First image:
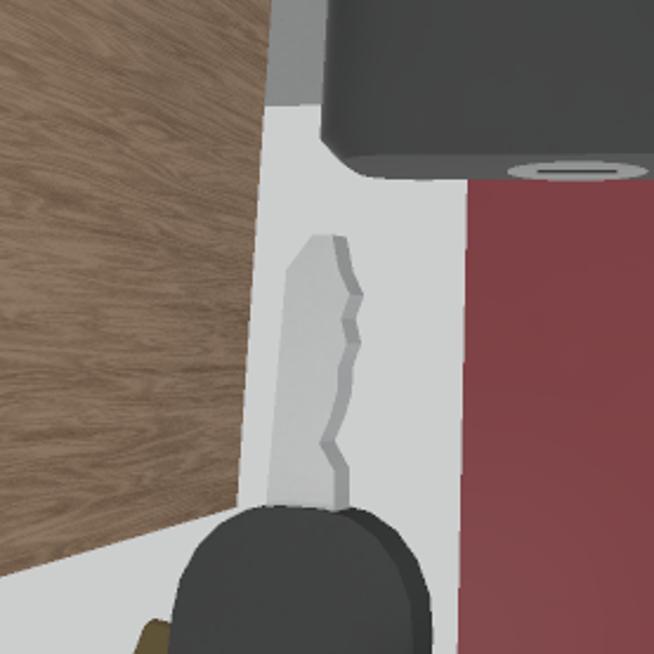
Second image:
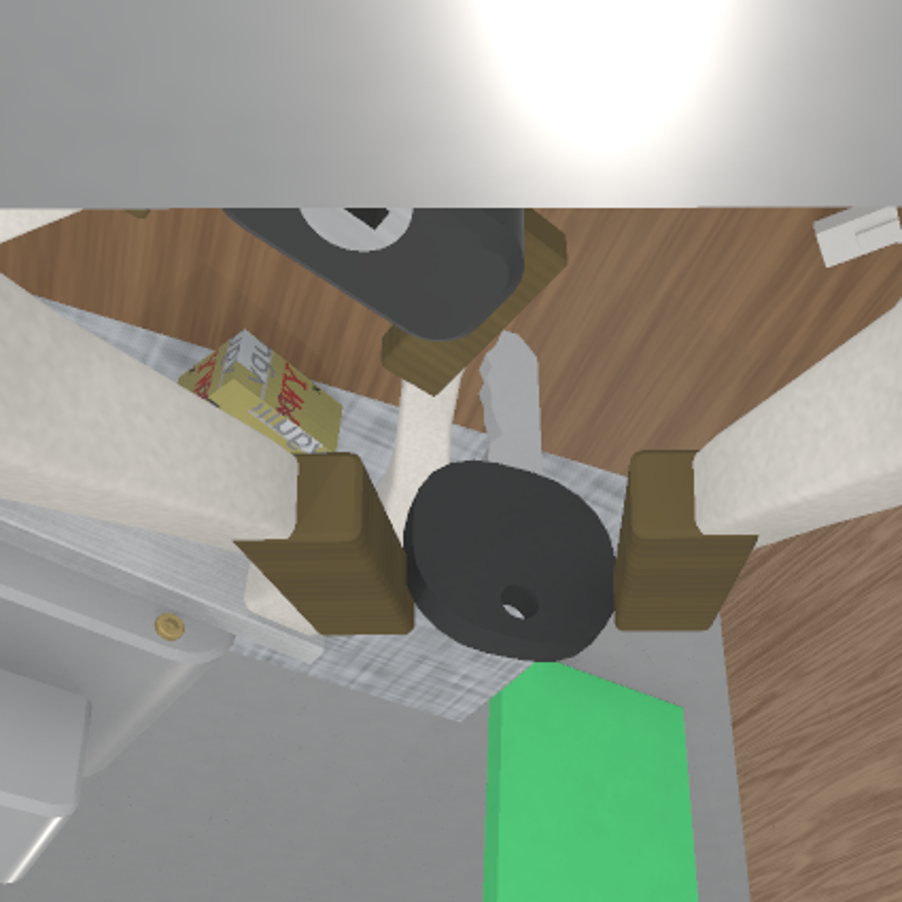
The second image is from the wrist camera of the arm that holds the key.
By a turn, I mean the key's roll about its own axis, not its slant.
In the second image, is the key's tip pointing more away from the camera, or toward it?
away

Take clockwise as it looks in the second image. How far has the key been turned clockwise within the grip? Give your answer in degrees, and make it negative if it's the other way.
24
